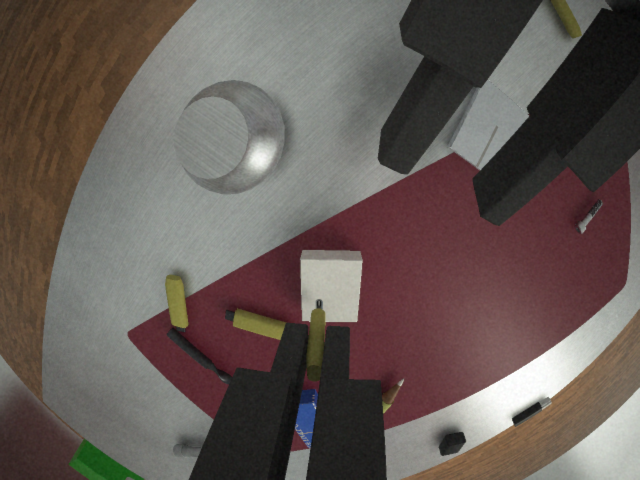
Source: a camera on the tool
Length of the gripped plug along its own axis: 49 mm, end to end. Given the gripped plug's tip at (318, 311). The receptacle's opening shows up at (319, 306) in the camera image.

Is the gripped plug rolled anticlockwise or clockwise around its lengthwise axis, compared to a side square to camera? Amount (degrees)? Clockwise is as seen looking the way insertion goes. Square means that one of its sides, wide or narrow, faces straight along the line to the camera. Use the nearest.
anticlockwise, 3°
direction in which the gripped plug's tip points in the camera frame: [0.04, -0.36, 0.93]
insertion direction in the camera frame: [0.04, -0.35, 0.93]
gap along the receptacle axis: 5 mm
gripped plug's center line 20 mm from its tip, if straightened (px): (317, 332)
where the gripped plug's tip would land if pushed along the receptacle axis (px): (319, 306)
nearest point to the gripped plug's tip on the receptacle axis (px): (318, 311)
